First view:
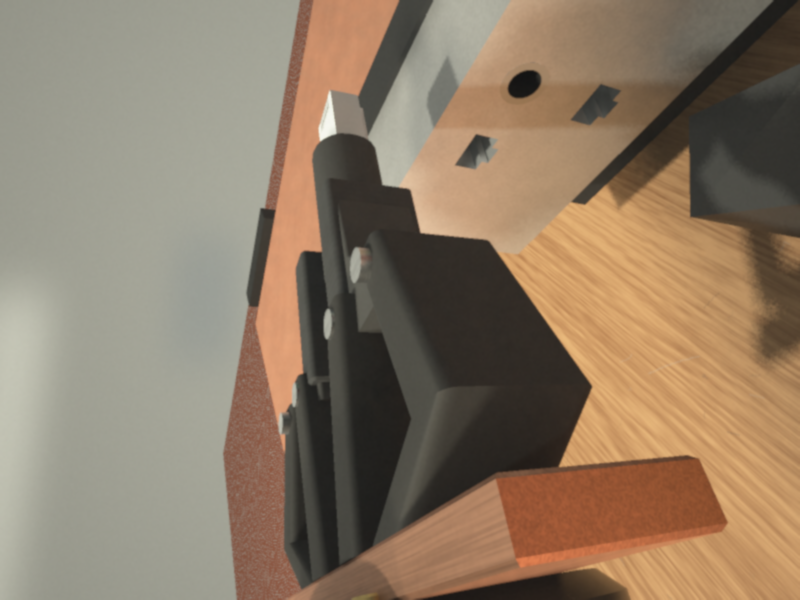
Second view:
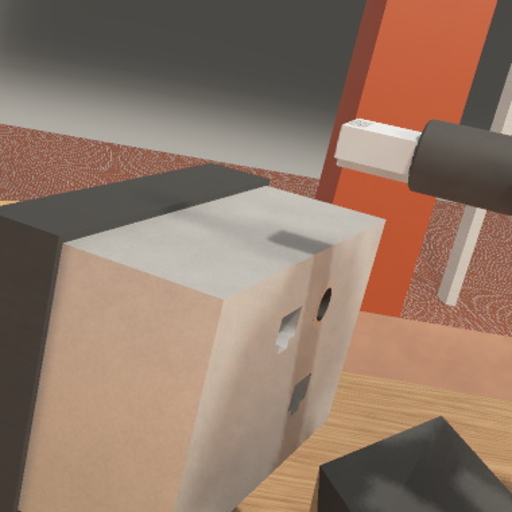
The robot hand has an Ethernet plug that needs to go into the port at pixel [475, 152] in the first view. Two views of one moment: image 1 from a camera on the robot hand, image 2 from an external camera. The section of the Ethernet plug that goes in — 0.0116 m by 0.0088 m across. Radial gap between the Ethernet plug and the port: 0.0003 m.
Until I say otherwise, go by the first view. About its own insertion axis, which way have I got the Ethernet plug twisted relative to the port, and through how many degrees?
Counterclockwise, through 3.2 degrees.
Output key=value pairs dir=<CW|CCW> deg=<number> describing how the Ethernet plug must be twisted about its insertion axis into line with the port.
dir=CW deg=3.2
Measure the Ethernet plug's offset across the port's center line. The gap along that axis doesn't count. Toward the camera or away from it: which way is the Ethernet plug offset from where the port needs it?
Toward
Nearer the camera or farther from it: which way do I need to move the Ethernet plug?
Farther from it.
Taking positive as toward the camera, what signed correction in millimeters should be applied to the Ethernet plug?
-26.1 mm
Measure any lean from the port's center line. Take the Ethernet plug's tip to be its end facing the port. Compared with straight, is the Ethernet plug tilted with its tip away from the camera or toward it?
It's tilted with its tip away from the camera.
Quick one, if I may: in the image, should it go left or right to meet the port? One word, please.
right
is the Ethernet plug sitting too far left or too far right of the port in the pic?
too far left
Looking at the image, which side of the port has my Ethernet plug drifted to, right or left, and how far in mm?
Left, 32.3 mm
